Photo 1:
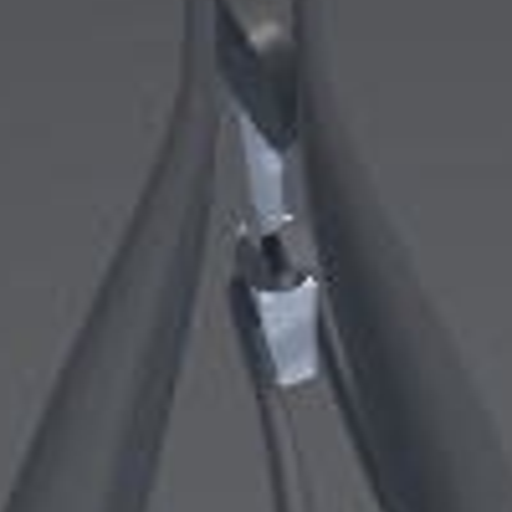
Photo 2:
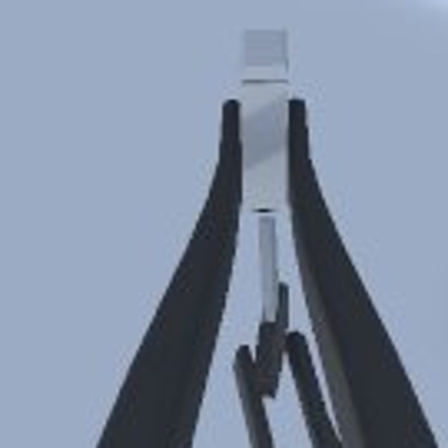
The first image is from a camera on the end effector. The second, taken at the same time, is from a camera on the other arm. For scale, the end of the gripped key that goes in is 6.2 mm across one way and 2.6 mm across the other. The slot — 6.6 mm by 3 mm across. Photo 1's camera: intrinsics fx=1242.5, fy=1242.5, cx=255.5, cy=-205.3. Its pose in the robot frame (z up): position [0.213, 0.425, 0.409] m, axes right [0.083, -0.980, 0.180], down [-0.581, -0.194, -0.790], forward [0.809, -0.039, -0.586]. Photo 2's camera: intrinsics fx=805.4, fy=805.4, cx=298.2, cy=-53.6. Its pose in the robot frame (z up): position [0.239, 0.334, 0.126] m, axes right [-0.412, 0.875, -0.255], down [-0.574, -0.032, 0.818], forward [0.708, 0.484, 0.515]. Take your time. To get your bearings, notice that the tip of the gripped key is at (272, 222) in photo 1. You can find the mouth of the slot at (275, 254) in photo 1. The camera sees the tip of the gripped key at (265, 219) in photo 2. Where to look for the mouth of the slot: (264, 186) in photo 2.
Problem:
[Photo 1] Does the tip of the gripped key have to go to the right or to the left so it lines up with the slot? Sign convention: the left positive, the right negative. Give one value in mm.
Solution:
-0.1
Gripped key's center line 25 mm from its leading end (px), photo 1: (259, 126)
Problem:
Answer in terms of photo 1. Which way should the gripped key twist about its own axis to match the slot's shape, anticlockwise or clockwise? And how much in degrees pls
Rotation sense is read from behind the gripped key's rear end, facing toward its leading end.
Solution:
Can't tell exactly from this view: probably between 16.0° clockwise and 15.0° anticlockwise. I'd look again from closer, or from another side.
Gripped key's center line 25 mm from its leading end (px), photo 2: (270, 297)
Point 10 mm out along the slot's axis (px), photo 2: (265, 222)
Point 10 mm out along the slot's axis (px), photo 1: (273, 221)
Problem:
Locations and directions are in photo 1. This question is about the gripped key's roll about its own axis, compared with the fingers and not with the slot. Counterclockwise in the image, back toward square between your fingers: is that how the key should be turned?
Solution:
No
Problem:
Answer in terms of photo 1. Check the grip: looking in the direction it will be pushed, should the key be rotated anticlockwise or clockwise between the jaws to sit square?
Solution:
It should be rotated clockwise between the jaws.
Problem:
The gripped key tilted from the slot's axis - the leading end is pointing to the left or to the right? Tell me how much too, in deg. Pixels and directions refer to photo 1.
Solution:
Right, 2.2°
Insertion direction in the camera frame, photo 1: [0.04, 0.74, 0.68]
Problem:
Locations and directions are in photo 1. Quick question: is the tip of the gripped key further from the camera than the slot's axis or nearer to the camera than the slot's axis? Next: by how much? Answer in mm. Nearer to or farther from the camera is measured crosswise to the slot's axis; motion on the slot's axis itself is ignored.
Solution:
Further, 0.1 mm
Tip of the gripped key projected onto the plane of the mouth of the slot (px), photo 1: (274, 254)
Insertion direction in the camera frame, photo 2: [0.02, -0.86, -0.51]
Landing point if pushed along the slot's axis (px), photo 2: (265, 186)
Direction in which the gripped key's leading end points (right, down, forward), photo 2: [-0.02, -0.85, -0.53]
